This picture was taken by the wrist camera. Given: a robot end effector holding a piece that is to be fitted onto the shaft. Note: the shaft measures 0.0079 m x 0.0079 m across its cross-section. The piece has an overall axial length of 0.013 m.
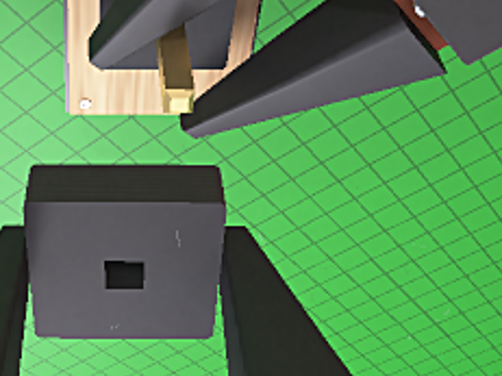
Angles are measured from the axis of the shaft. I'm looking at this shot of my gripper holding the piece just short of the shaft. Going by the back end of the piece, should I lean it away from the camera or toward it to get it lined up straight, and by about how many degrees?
Away from the camera, 6.9°
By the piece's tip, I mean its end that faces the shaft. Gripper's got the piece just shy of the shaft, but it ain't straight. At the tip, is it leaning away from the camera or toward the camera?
Away
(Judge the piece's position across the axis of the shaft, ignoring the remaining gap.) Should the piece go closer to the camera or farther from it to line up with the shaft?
Closer
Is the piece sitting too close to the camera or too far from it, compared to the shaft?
Too far
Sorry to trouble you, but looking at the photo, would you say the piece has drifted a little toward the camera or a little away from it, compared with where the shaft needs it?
away
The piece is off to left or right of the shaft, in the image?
Left
